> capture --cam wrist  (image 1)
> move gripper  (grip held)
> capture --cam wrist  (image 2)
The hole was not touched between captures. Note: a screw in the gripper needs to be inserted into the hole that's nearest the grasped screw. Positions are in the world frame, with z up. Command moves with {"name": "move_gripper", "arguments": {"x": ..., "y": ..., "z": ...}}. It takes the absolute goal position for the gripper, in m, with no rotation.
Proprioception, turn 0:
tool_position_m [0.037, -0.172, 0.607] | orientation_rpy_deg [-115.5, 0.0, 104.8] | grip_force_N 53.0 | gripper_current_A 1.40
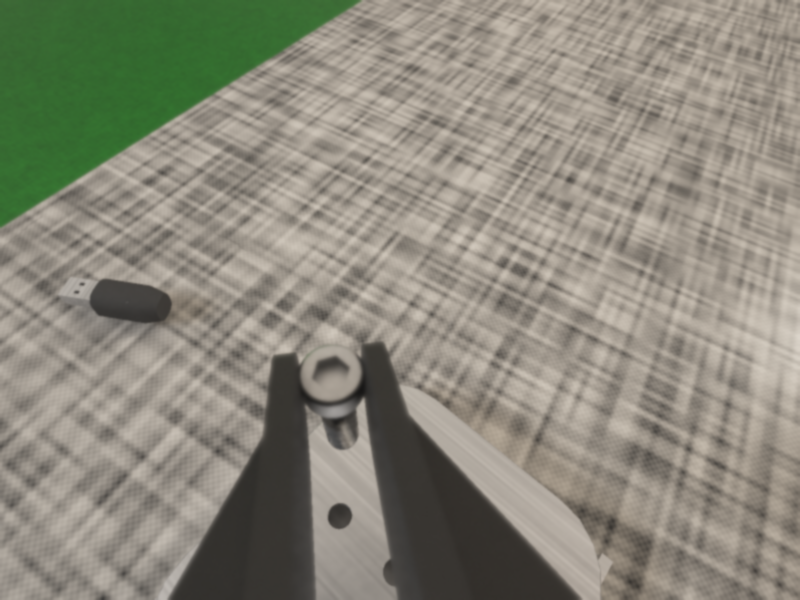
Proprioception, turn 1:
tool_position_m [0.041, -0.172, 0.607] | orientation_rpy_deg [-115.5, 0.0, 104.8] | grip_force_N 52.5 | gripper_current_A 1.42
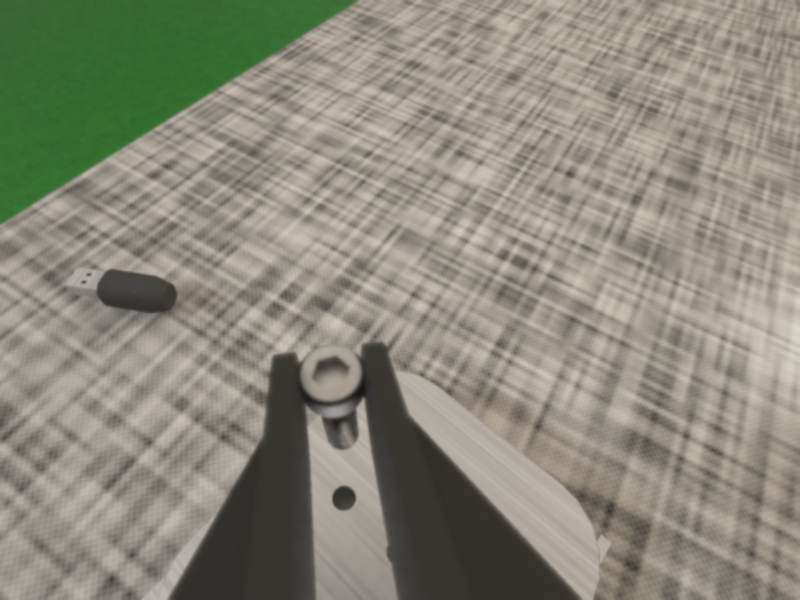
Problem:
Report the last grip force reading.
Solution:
52.5 N

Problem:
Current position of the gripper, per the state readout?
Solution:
[0.041, -0.172, 0.607]

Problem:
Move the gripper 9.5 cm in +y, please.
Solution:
{"name": "move_gripper", "arguments": {"x": 0.041, "y": -0.077, "z": 0.607}}

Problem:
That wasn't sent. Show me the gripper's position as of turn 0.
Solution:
[0.037, -0.172, 0.607]
